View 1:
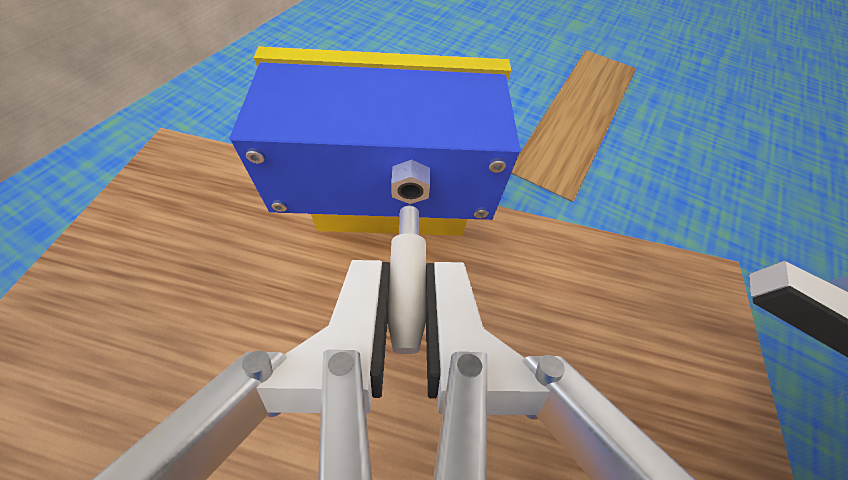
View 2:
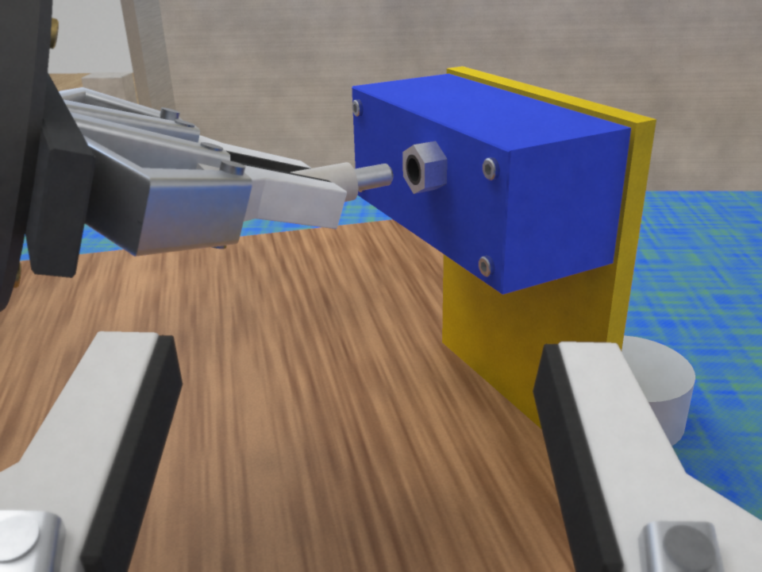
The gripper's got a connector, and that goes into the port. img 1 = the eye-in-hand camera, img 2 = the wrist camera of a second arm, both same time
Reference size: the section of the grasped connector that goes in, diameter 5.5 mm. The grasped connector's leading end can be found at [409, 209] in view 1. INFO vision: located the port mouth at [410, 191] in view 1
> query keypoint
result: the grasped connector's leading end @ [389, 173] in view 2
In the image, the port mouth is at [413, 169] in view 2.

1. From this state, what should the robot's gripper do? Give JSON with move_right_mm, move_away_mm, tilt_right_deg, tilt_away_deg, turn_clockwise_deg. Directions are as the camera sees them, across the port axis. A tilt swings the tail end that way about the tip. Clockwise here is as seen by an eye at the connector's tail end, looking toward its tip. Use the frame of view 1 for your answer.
{"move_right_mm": 0.2, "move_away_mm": 0.0, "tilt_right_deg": 0, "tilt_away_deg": 0, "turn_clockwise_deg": 0}
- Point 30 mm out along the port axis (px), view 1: [408, 284]
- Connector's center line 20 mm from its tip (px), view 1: [407, 272]
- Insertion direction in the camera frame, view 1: [0.01, -0.85, 0.52]
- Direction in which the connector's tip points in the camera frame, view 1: [0.01, -0.85, 0.52]
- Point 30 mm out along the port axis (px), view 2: [303, 190]
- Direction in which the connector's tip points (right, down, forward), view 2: [0.89, -0.23, 0.40]
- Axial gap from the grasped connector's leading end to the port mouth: 7 mm
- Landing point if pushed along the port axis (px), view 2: [413, 169]
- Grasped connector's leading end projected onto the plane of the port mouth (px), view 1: [409, 191]
